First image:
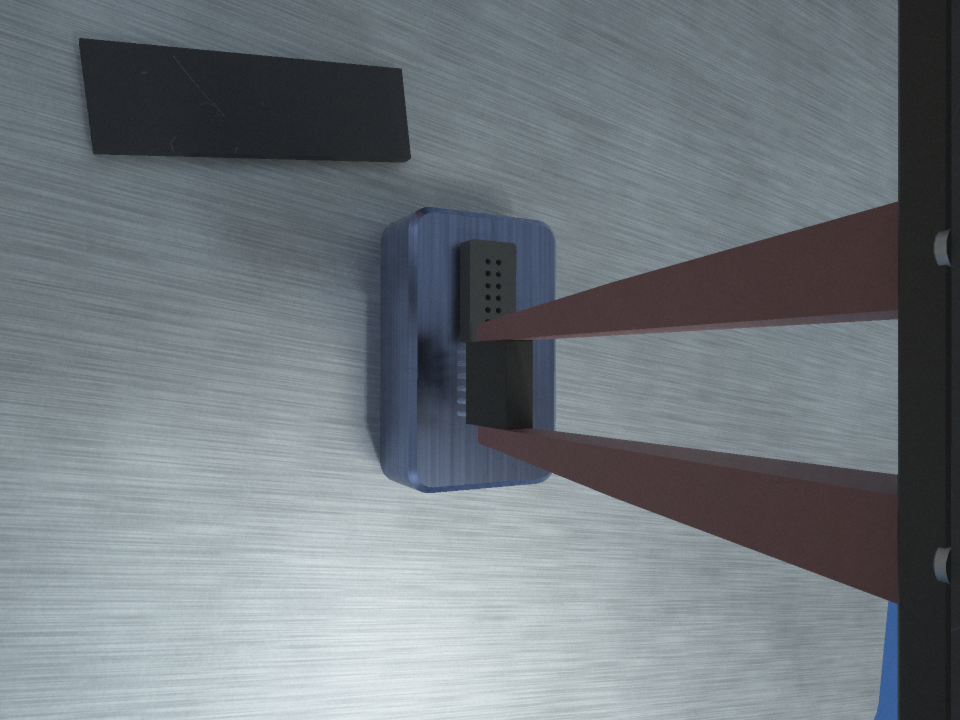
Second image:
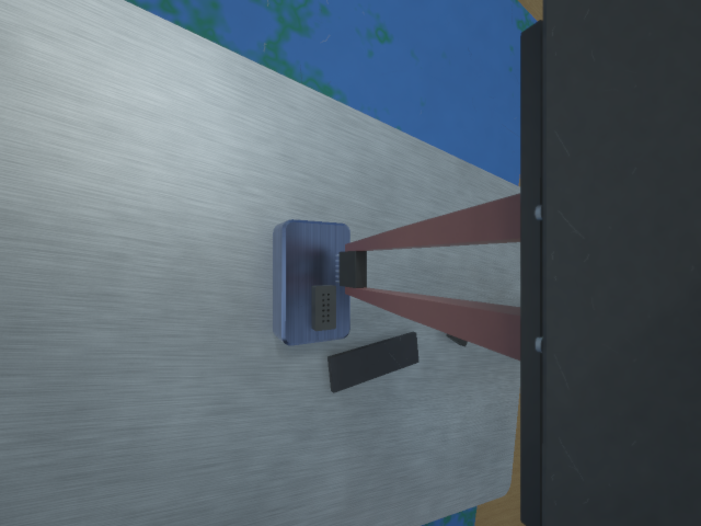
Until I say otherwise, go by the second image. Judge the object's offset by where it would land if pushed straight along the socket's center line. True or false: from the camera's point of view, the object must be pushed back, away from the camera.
False
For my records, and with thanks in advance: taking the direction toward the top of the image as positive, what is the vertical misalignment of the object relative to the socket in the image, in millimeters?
+27.4 mm
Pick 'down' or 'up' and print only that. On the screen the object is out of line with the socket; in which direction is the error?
up
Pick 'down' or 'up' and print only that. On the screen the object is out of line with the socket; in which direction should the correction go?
down
